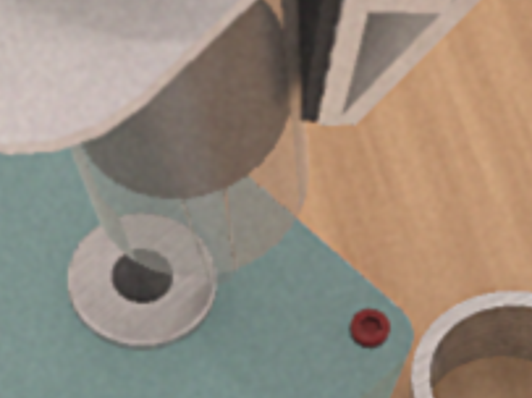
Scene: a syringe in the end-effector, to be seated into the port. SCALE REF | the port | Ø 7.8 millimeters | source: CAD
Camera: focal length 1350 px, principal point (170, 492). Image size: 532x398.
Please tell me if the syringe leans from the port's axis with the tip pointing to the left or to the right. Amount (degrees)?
9 degrees right

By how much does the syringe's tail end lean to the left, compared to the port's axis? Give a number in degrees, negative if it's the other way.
9

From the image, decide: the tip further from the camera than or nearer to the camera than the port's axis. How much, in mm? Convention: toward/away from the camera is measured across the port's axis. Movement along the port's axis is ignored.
0 mm

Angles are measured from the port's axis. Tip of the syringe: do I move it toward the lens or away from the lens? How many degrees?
Toward the lens, 5°

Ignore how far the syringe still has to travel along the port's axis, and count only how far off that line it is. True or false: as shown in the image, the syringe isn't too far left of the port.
True

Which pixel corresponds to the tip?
(220, 268)

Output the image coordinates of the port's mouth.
(142, 276)

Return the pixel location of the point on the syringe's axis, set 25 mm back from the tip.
(196, 166)

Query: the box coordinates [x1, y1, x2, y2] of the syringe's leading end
[204, 252, 237, 283]

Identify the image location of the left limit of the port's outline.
(111, 274)

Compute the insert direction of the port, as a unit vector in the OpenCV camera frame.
[-0.02, 0.34, 0.94]

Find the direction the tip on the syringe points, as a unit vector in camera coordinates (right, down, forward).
[0.14, 0.27, 0.95]

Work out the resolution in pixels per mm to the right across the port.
8.0

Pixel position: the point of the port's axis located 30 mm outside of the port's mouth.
(142, 134)

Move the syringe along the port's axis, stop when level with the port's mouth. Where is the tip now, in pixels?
(219, 280)

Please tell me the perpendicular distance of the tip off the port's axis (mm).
10
